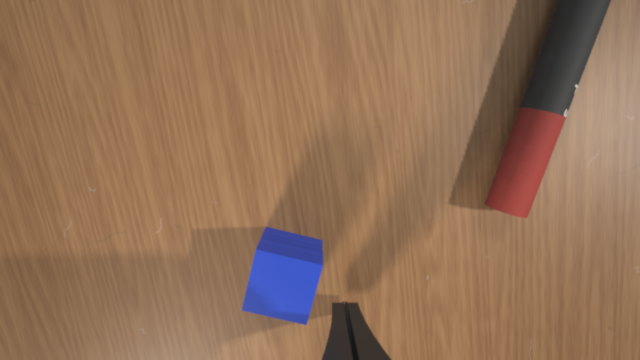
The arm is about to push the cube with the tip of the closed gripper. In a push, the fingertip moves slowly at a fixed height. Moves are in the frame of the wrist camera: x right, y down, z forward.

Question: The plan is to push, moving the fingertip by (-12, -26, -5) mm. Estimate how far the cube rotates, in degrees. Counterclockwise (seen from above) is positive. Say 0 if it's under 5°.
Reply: 16
